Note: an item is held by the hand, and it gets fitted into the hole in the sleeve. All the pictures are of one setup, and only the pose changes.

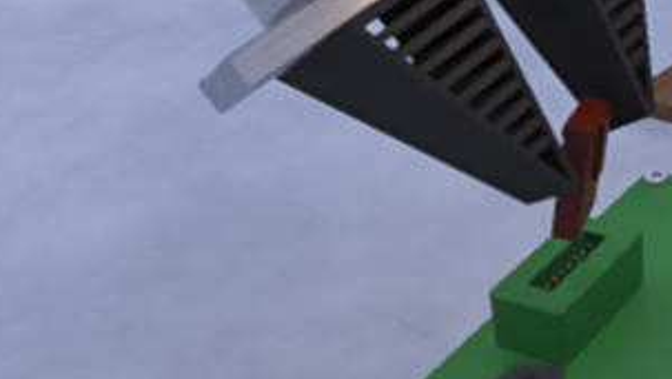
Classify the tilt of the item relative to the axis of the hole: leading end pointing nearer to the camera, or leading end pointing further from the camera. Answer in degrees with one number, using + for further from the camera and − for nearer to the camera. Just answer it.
-8
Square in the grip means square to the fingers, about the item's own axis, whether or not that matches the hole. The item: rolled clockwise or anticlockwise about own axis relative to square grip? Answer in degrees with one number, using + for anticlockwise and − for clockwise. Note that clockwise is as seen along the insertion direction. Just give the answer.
26
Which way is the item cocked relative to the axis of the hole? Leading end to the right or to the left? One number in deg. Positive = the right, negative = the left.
-11
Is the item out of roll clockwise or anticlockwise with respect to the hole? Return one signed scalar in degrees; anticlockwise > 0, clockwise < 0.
20
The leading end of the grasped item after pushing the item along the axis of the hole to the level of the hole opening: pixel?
(576, 261)

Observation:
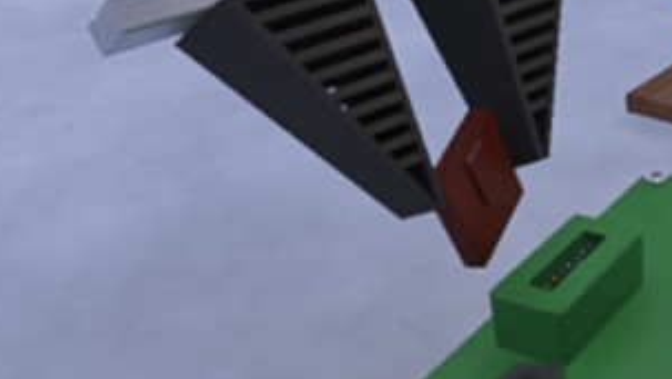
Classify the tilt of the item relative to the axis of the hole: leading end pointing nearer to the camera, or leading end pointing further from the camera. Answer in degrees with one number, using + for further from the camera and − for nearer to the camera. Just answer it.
11
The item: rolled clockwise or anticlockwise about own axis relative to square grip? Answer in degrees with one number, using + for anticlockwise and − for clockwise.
24
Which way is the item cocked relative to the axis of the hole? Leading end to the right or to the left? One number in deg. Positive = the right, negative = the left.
14
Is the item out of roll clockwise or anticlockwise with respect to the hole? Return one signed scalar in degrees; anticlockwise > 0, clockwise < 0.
8
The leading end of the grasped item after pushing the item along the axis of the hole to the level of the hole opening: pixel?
(497, 243)
